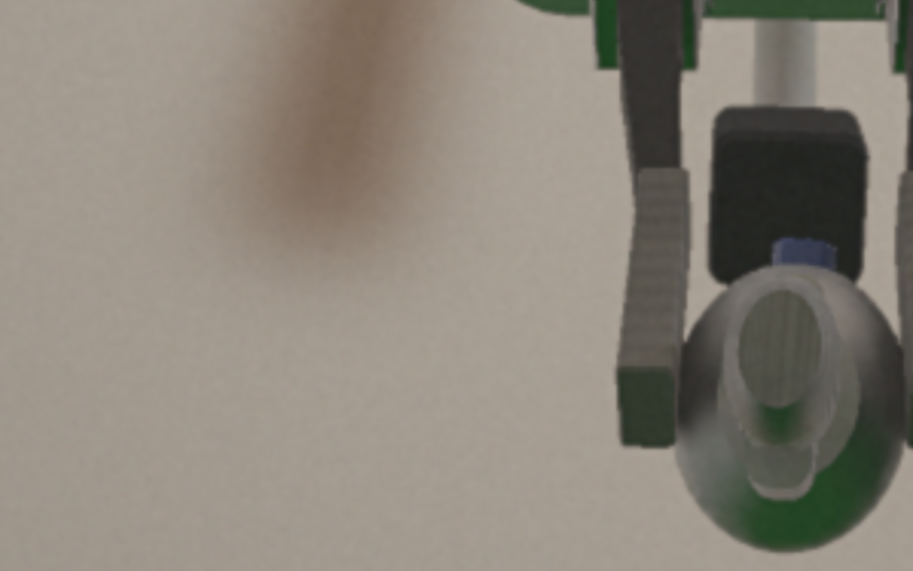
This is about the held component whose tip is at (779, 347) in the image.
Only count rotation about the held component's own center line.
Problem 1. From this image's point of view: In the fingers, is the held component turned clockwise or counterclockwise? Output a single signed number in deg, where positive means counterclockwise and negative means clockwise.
-4
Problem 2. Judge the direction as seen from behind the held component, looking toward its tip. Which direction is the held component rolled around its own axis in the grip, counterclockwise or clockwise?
Counterclockwise
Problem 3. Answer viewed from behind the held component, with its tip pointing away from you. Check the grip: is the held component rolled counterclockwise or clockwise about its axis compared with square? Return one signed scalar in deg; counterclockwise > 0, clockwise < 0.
4
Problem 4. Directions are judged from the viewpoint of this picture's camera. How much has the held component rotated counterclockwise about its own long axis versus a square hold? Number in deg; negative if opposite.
-4
